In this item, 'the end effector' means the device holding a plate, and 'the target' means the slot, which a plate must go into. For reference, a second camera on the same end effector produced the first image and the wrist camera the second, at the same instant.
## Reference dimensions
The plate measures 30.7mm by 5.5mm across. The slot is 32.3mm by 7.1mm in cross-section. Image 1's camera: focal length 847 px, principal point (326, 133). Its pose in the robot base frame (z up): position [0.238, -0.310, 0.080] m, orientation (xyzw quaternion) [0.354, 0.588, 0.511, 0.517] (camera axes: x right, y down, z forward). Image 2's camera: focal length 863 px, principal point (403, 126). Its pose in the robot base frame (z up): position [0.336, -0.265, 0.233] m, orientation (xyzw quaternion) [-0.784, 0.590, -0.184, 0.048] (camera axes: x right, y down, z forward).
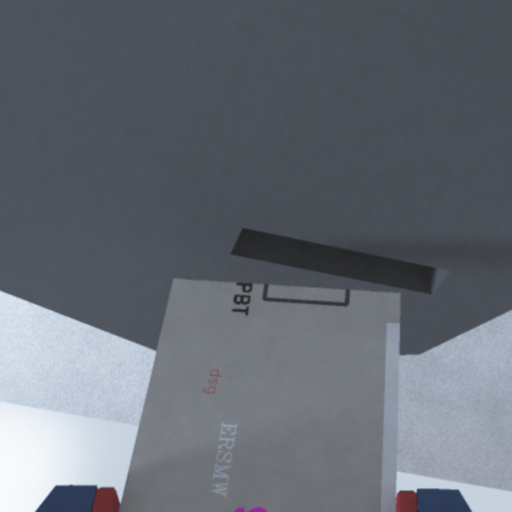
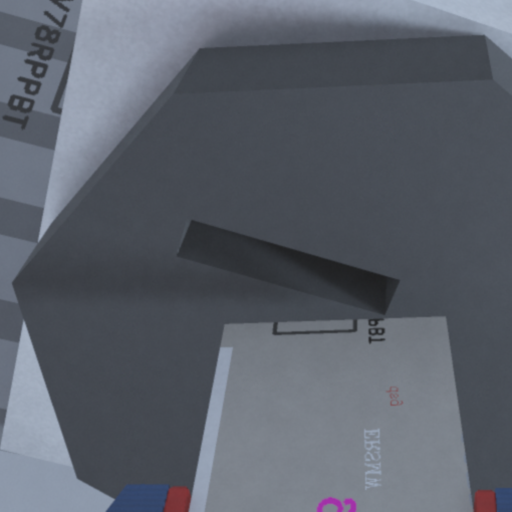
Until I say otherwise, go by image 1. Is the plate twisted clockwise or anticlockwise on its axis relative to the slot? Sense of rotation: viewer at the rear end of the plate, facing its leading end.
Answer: Anticlockwise

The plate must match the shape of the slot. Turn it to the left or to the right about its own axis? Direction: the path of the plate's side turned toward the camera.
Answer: Right

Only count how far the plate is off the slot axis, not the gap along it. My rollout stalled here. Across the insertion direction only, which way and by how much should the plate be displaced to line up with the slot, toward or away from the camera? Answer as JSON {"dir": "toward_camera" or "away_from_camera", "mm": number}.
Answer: {"dir": "away_from_camera", "mm": 4.7}

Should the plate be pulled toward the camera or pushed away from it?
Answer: pushed

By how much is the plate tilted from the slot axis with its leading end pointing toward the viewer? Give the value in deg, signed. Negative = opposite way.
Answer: -1

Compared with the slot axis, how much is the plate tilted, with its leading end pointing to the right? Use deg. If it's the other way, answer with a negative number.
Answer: 4
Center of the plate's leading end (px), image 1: (287, 295)
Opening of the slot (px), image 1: (341, 262)
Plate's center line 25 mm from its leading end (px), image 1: (263, 479)
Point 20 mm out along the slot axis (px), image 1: (342, 390)
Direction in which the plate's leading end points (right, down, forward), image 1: [0.08, -0.73, 0.68]
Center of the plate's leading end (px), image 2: (336, 334)
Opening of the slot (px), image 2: (288, 268)
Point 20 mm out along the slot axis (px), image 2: (268, 364)
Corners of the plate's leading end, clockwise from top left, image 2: (224, 323), (445, 315), (444, 345), (228, 353)
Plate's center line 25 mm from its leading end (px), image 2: (333, 483)
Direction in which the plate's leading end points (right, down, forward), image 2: [-0.05, -0.48, 0.88]
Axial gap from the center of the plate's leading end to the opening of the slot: 8.7 mm
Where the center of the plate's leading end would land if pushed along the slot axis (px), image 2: (341, 295)
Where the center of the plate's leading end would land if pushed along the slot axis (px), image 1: (289, 243)
